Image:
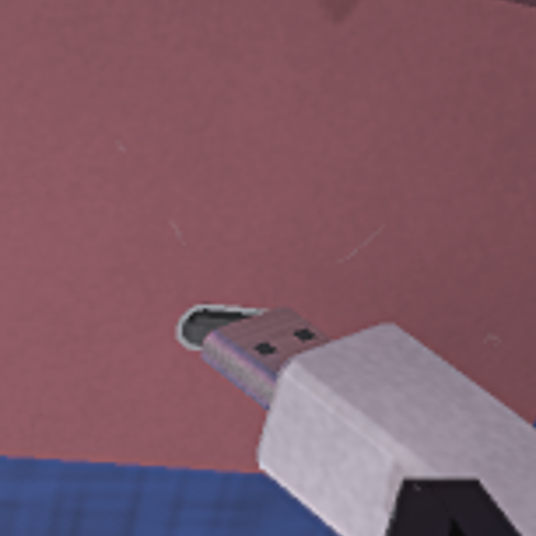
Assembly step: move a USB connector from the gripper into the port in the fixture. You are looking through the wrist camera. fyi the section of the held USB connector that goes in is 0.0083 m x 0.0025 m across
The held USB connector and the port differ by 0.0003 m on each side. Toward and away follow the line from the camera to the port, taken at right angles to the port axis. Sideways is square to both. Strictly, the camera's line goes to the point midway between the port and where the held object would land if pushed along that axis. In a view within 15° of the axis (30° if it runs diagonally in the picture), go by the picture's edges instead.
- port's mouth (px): (238, 330)
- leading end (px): (244, 331)
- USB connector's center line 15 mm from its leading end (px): (416, 464)
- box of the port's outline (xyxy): [181, 308, 294, 352]
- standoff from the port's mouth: 12.2 mm
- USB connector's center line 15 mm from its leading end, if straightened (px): (324, 470)
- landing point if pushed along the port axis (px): (190, 240)
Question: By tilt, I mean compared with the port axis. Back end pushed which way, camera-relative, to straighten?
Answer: Toward the camera.
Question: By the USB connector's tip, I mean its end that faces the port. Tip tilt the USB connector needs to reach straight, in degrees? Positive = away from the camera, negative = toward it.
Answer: +19°
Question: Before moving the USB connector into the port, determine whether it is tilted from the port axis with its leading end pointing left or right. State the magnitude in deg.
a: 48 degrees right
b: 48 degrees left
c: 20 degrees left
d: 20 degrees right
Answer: c
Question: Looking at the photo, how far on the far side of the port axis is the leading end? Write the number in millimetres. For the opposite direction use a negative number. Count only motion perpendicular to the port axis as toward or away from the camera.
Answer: -8.8
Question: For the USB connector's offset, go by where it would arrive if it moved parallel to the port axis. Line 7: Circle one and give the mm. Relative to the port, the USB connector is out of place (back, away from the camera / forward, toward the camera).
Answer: Forward, toward the camera, 8.8 mm
